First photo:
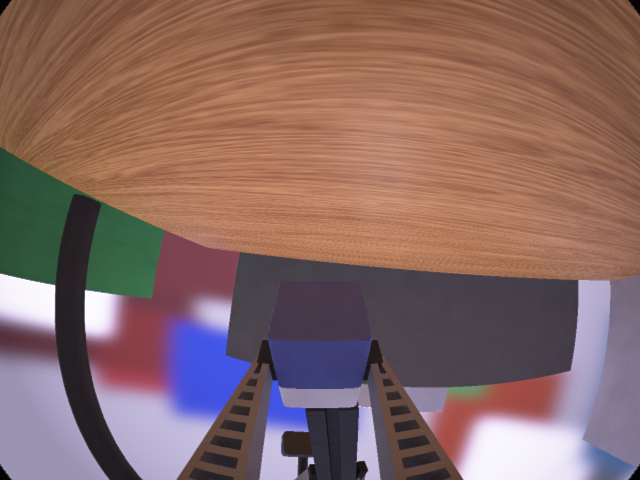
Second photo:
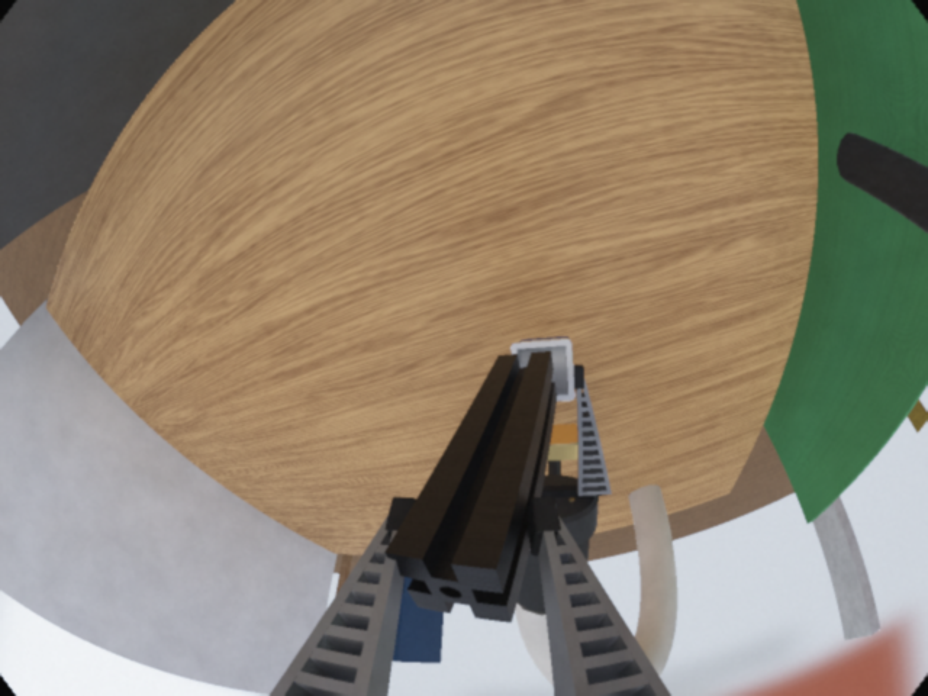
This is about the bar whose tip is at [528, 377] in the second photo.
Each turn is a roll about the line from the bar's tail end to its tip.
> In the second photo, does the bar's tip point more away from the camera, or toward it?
Away

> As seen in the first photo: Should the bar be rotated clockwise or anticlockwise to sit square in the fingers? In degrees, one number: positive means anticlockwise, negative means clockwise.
12

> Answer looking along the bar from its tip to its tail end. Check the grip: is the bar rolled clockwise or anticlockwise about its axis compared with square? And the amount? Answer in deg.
12 degrees clockwise
